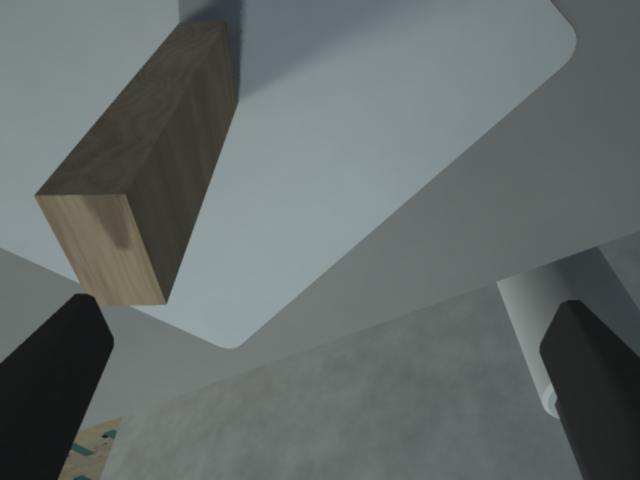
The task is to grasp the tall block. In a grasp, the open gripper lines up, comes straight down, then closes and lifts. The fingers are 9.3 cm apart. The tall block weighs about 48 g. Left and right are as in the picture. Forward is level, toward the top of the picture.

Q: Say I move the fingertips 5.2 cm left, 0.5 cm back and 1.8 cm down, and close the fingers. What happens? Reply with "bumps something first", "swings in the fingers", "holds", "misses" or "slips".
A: holds

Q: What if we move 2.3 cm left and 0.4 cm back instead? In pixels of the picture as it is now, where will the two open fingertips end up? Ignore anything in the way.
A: (3, 328) and (434, 334)

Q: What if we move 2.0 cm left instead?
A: (12, 317) and (454, 323)

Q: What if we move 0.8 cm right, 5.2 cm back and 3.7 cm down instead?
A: (213, 333) and (483, 337)

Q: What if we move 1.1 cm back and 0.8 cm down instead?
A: (131, 322) and (522, 328)
